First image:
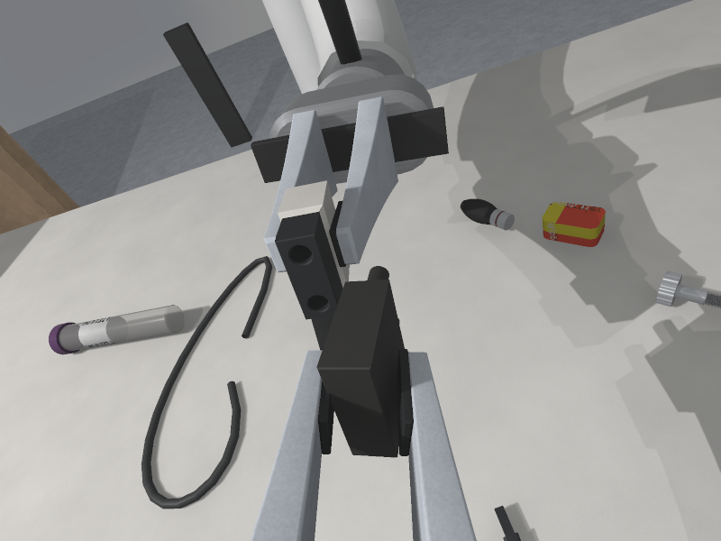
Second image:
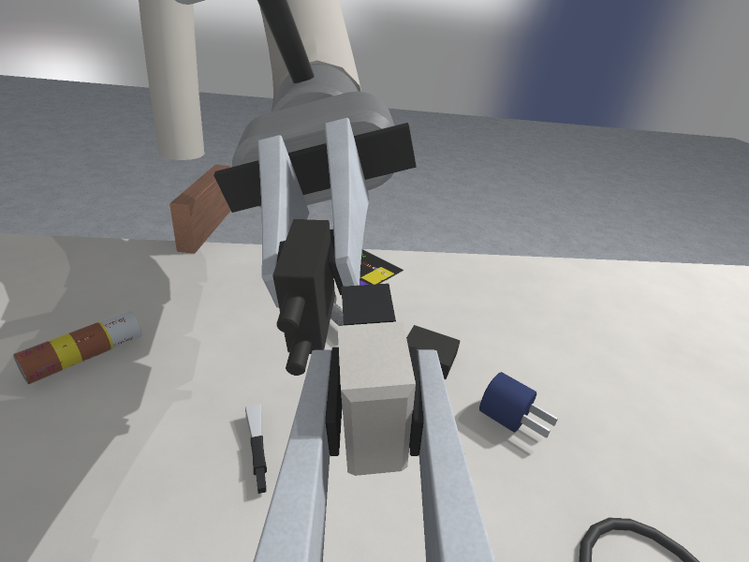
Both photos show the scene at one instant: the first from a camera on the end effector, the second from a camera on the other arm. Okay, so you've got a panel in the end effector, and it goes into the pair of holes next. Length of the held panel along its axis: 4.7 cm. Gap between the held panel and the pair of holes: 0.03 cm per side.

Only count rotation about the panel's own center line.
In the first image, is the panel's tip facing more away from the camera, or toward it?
Away
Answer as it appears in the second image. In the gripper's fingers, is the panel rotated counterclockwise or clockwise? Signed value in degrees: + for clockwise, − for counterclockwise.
13
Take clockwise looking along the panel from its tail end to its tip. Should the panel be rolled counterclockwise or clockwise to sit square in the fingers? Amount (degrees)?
Clockwise, 13 deg
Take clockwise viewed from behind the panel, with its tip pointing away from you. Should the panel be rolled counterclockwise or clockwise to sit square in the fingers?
Clockwise
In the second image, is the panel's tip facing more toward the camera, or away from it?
Toward
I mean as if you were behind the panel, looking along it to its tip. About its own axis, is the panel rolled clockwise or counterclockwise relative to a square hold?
Counterclockwise
